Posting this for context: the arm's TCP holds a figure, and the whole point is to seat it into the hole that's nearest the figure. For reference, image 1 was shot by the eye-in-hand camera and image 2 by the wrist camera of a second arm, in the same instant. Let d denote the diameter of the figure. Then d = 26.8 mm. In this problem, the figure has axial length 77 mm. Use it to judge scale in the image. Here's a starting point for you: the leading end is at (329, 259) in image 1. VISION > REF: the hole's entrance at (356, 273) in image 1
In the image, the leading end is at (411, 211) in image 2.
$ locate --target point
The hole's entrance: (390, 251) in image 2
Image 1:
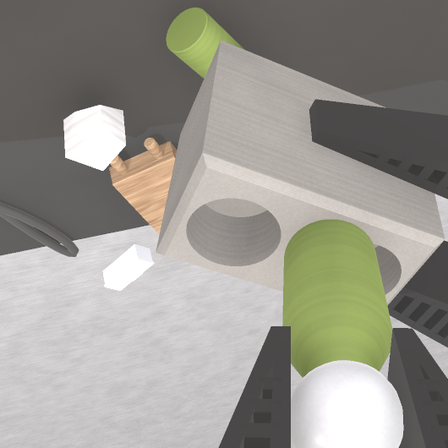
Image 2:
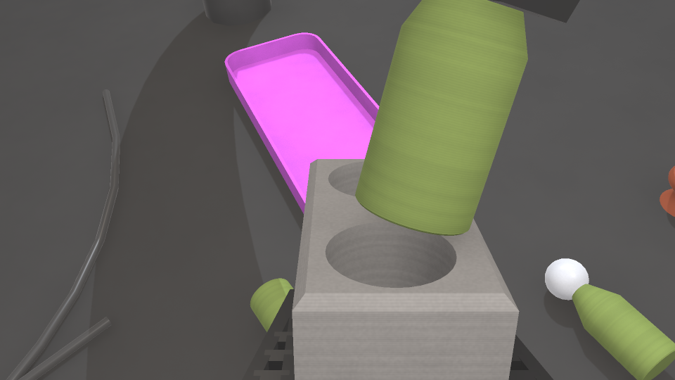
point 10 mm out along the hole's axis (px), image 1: (358, 299)
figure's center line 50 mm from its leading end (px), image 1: (340, 372)
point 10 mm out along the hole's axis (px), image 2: (392, 208)
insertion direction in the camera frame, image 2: [0.00, 0.92, 0.40]
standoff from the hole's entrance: 4 mm
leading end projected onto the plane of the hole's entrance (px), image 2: (410, 225)
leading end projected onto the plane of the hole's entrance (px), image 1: (329, 250)
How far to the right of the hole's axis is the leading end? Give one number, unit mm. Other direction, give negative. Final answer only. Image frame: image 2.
4
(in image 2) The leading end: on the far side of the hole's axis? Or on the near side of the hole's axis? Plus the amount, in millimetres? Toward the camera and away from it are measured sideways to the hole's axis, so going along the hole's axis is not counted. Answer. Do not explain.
far side, 13 mm
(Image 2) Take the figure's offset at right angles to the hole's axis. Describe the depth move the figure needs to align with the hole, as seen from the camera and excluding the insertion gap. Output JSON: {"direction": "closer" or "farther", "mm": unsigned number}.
{"direction": "closer", "mm": 13}
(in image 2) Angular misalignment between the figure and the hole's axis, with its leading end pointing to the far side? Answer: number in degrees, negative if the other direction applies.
-8
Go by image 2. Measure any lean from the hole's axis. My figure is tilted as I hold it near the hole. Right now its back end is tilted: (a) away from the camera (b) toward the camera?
a
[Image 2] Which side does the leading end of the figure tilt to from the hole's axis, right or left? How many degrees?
left, 13 deg
